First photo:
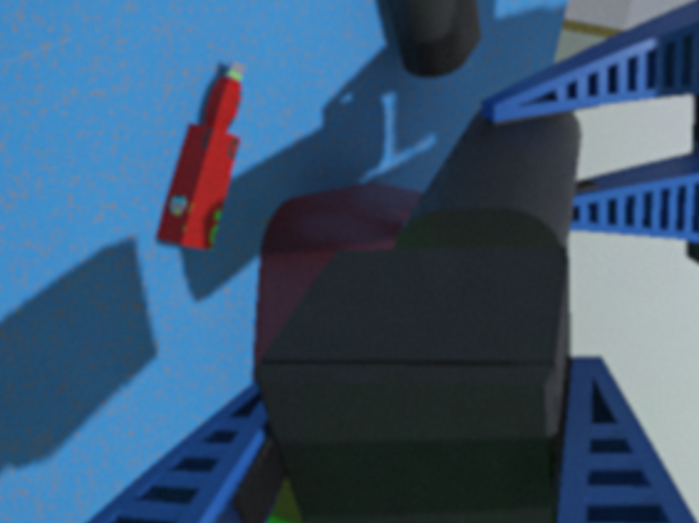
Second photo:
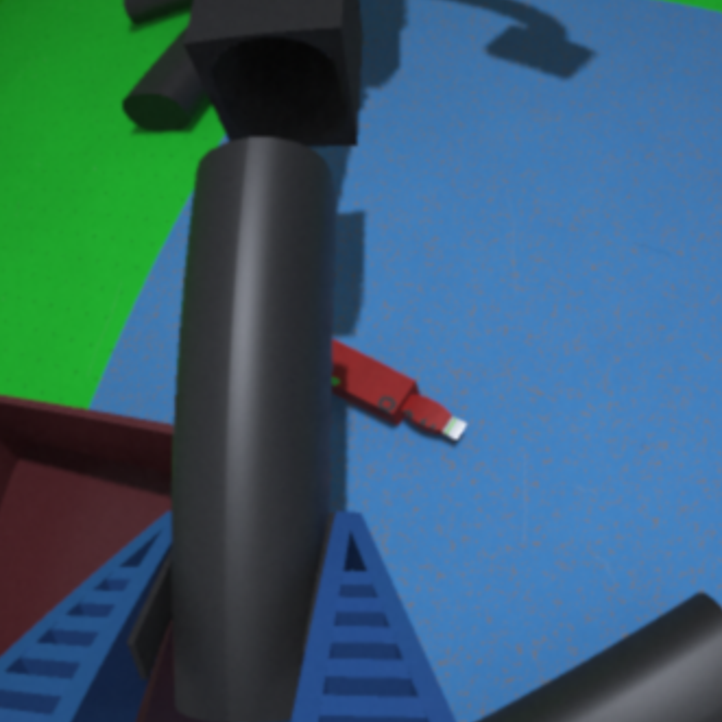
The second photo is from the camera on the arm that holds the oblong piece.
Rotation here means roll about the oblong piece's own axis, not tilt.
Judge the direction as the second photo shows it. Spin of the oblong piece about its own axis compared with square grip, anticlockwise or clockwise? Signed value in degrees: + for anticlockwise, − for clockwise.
0.0
